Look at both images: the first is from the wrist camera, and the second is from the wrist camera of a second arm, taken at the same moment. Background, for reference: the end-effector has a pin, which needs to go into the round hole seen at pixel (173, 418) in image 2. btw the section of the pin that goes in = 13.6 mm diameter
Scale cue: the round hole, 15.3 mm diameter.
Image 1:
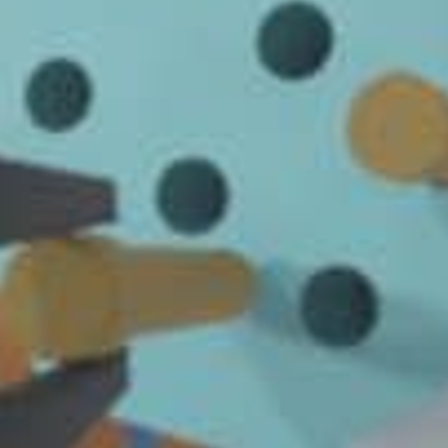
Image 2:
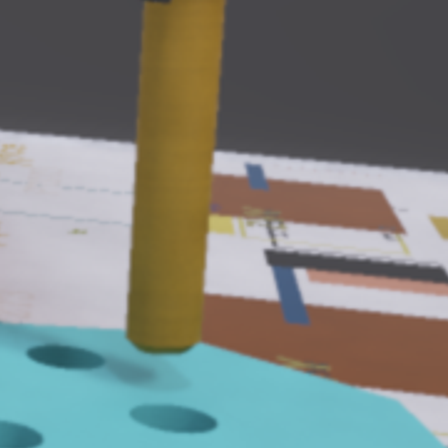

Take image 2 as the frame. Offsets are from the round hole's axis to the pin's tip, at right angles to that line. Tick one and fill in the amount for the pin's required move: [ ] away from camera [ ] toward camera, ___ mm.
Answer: Toward camera, 18.6 mm
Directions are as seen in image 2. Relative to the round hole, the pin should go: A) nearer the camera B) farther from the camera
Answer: A
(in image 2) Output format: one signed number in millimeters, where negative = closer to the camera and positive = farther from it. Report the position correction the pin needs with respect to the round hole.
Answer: -18.6
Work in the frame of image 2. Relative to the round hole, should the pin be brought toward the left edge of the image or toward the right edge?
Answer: It should be brought toward the right edge.
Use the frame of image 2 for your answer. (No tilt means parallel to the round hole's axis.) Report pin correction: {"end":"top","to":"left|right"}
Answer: {"end":"top","to":"right"}
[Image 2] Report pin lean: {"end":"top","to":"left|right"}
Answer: {"end":"top","to":"left"}
